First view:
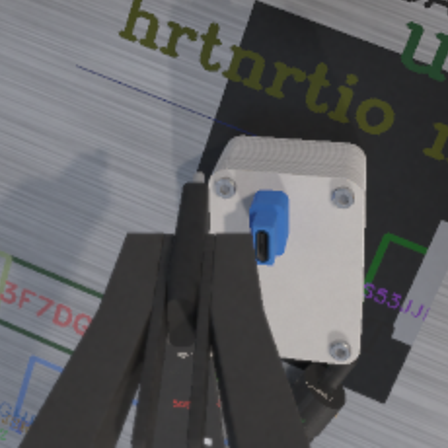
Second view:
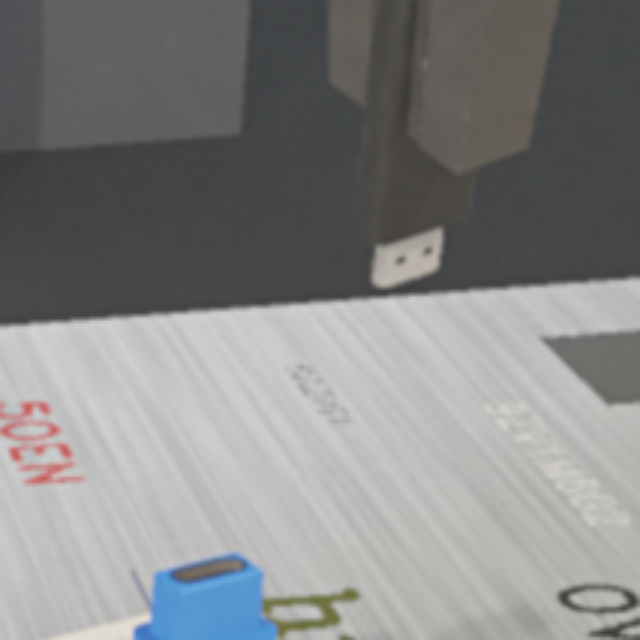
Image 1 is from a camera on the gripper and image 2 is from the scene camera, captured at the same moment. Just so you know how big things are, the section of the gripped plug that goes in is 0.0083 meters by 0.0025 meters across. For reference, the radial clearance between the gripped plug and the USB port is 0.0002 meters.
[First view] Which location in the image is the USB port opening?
(262, 246)
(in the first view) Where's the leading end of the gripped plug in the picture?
(199, 187)
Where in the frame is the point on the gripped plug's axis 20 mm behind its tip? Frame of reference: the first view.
(191, 248)
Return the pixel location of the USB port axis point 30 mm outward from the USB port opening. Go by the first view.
(239, 320)
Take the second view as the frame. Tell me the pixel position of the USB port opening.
(208, 570)
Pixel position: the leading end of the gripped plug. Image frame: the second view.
(404, 275)
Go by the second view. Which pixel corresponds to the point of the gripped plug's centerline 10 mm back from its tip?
(413, 200)
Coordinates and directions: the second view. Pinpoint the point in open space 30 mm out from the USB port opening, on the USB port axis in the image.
(225, 328)
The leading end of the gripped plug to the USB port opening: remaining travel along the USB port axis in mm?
27.3 mm
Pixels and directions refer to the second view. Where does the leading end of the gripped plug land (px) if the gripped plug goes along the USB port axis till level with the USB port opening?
(381, 485)
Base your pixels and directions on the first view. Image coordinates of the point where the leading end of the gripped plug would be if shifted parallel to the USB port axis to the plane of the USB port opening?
(225, 135)
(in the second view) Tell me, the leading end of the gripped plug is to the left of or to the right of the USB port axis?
right
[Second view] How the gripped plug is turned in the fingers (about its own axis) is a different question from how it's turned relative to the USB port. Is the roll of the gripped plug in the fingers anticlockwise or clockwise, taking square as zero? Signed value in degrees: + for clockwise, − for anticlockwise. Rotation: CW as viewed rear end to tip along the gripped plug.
0.0
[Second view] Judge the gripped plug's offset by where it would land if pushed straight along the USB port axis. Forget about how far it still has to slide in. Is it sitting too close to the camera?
No
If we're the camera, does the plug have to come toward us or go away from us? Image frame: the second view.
toward us
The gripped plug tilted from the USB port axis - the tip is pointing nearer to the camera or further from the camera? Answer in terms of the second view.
further
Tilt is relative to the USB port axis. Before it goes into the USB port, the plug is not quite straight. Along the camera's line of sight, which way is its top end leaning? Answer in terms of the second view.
Toward the camera
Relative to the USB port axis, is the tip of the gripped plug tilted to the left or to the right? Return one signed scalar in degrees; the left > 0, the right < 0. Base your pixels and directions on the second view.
0.0
